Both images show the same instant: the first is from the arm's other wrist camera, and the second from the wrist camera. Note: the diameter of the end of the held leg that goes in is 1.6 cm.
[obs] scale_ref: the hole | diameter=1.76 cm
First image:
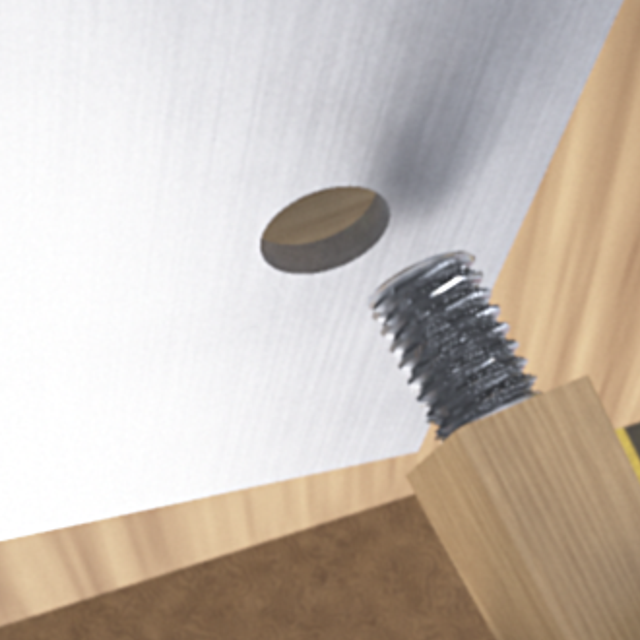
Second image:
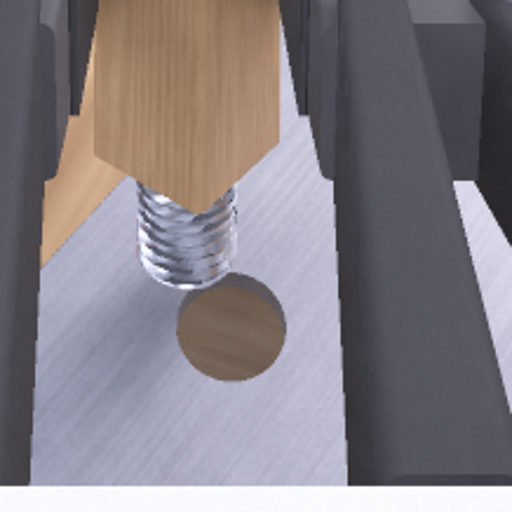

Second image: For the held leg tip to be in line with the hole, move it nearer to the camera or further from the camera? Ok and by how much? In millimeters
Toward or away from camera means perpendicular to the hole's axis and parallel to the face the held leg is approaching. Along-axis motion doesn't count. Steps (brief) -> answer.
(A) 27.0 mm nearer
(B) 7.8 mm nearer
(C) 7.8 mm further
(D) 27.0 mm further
The second image: tip at (186, 253), hole at (231, 325)
The first image: tip at (418, 277), hole at (326, 231)
Let g be the gap along the axis, d the offset away from the second image's camera, and s the offset to the right in the second image
s ≈ -7.3 mm
In the second image it looks 10.0 mm out along the axis: 0.41 g + 0.91 d + 0.04 s = 10.0
In the first image it looks 9.9 mm out along the axis: 0.82 g + 0.56 d + 0.11 s = 9.9
Solving: g = 7.7 mm, d = 7.8 mm
=> B
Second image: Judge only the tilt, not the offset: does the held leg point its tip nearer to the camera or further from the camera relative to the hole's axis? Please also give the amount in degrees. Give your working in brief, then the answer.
If it were straight, the held leg would be seen about 27° from end-on
It's seen about 44° from end-on
Its tail end leans 44 - 27 = 17° further from the camera, so its tip points nearer to the camera
=> nearer, 17°
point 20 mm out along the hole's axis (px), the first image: (380, 357)
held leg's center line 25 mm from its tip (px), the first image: (505, 445)
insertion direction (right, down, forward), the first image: [-0.41, -0.85, 0.33]
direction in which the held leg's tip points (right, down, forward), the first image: [-0.46, -0.89, 0.04]
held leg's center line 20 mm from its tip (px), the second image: (187, 156)
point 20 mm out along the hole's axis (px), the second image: (234, 265)
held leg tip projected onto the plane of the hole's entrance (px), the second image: (186, 276)
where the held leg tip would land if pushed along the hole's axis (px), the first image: (397, 232)
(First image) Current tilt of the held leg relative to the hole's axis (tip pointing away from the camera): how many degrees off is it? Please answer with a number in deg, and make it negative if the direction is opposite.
-17
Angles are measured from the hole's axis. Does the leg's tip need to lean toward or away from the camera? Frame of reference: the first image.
It needs to lean away from the camera.
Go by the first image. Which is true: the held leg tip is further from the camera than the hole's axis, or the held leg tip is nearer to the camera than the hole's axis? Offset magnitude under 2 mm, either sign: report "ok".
further
